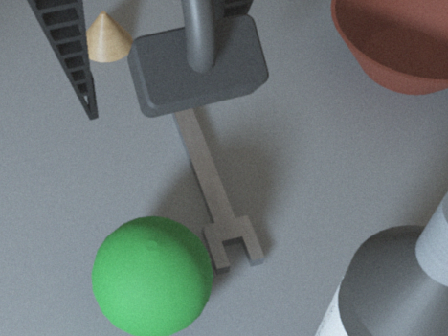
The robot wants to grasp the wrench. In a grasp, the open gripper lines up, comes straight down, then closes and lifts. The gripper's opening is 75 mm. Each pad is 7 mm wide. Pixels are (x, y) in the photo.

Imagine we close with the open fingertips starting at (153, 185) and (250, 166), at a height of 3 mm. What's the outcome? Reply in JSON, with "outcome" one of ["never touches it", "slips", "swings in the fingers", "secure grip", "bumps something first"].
{"outcome": "secure grip"}
